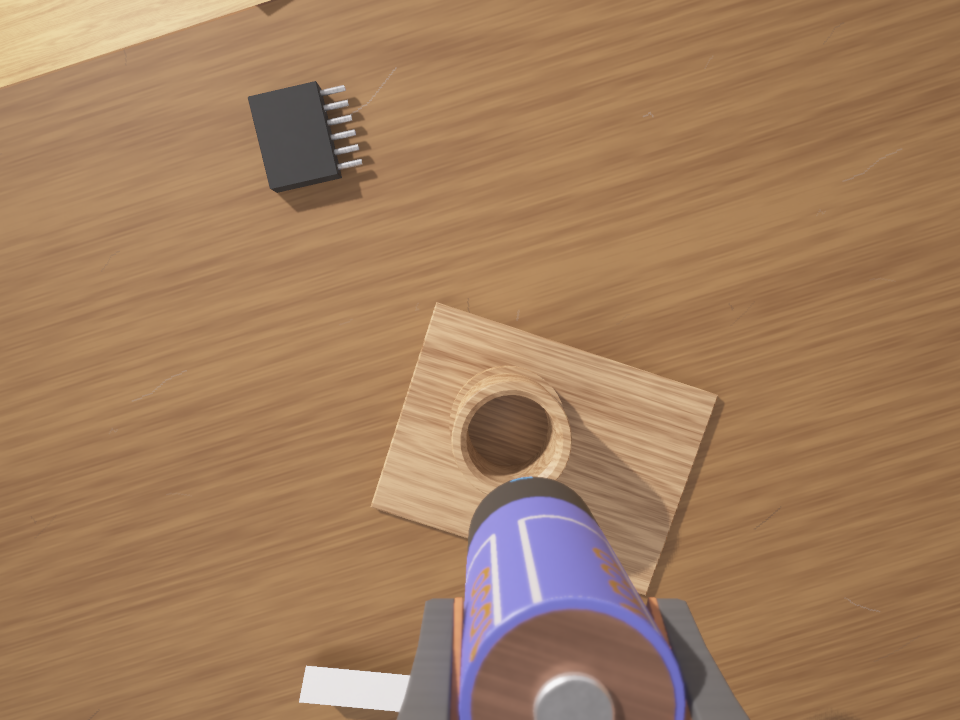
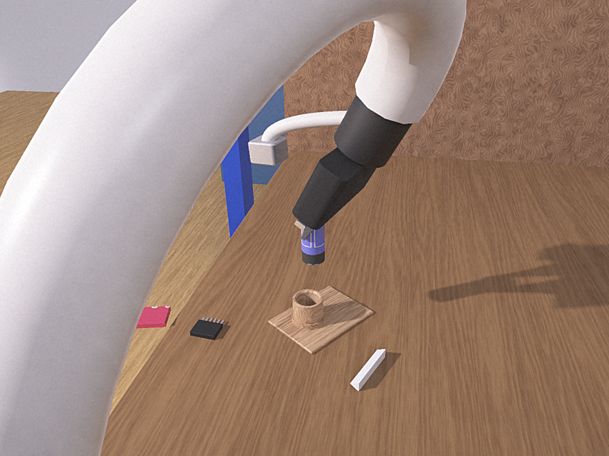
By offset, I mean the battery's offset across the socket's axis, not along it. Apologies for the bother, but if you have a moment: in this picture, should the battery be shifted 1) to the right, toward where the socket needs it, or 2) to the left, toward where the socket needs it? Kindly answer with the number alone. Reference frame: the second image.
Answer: 2
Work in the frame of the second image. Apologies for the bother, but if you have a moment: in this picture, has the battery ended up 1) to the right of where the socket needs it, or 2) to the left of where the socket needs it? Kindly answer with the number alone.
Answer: 1
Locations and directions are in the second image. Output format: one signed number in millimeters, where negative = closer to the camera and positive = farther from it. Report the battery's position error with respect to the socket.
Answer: -3
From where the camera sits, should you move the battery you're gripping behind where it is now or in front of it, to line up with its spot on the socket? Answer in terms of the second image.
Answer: Behind
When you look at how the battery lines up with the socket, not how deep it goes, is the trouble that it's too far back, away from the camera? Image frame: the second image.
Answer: No
